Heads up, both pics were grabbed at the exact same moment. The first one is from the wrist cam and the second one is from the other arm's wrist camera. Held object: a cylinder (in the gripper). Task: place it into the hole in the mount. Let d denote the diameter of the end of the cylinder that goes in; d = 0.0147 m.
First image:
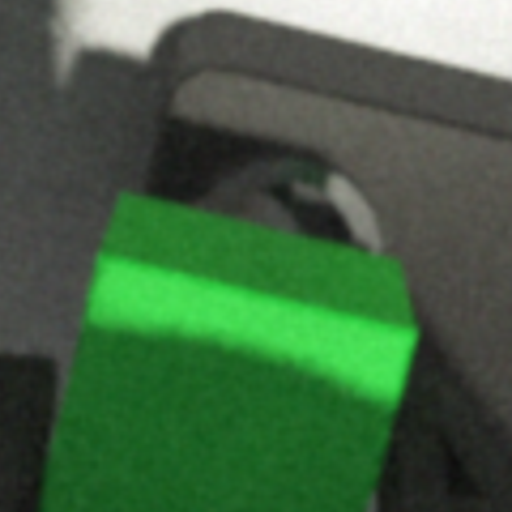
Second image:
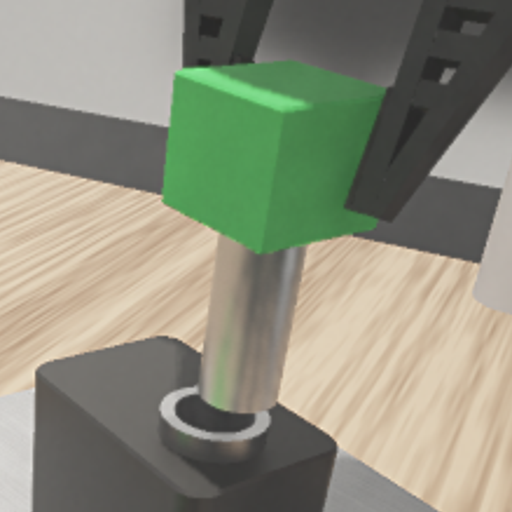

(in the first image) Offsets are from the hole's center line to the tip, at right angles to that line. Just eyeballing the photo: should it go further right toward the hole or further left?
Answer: It should go further right.
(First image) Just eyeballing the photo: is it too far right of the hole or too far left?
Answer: It's too far left.
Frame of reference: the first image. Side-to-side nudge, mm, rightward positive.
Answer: 5 mm
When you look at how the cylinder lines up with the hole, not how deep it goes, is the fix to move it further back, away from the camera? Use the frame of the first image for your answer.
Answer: Yes
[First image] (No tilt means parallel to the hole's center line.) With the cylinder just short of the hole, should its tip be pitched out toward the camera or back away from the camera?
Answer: Out toward the camera
